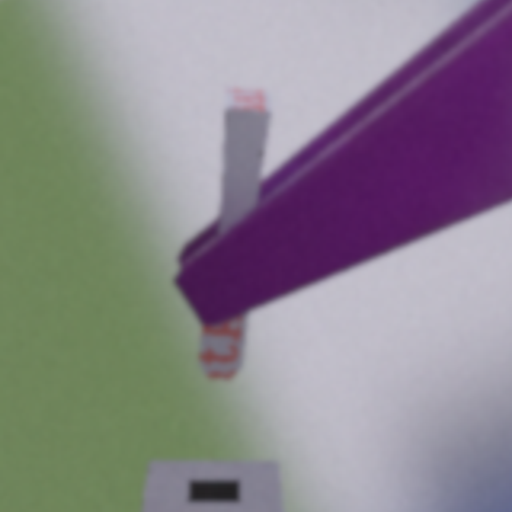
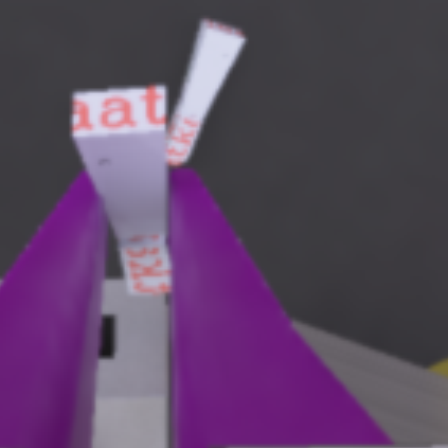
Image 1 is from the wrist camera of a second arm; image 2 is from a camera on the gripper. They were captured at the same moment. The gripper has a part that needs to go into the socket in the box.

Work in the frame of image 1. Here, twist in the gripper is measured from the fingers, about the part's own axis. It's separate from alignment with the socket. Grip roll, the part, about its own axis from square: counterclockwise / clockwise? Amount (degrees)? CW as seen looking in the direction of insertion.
counterclockwise, 0.3°
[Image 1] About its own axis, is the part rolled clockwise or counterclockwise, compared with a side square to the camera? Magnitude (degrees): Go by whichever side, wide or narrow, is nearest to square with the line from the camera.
Hard to tell from this view: somewhere between 7.0° clockwise and 27.0° counterclockwise. A closer look or another angle would help.
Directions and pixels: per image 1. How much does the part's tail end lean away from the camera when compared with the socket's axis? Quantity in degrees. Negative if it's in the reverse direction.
-6.3
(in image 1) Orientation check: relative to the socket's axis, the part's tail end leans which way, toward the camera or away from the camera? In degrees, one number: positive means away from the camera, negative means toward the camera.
-6.3
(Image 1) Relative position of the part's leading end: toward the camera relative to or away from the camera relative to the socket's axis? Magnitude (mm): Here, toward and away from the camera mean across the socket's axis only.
away, 7.8 mm
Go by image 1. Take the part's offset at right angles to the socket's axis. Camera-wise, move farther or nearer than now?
Nearer
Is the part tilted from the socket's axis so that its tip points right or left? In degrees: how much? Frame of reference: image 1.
left, 5.7°
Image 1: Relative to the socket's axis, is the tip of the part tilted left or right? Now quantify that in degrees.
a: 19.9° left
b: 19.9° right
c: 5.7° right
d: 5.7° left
d
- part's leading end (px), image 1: x=218, y=374
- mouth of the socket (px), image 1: x=214, y=491
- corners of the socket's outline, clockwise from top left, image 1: x=189, y=480, x=240, y=480, x=240, y=501, x=187, y=501
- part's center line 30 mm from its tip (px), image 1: x=244, y=132
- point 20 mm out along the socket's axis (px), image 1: x=214, y=322
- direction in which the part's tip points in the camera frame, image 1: [-0.10, 0.96, 0.25]
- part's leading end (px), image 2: x=154, y=282
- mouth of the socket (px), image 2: x=91, y=336
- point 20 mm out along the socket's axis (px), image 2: x=87, y=232
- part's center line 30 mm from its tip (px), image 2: x=124, y=134
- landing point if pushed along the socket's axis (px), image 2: x=154, y=339
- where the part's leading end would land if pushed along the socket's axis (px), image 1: x=219, y=465
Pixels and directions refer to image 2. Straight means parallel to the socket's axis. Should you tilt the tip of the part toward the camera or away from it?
toward
